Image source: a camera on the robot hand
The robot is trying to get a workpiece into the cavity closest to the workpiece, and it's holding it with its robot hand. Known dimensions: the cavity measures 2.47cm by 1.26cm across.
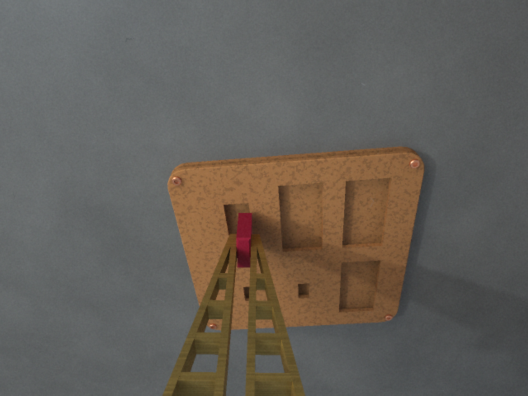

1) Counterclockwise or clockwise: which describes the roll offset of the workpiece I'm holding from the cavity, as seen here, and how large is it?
Clockwise, 5°.
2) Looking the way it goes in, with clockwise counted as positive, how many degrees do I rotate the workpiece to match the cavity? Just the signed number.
-5
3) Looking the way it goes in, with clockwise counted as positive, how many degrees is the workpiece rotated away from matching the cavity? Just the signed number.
+5
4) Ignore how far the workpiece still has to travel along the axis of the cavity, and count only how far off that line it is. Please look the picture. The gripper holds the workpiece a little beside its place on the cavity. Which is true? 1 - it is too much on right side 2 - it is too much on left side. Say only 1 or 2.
1
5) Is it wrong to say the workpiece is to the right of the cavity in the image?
No
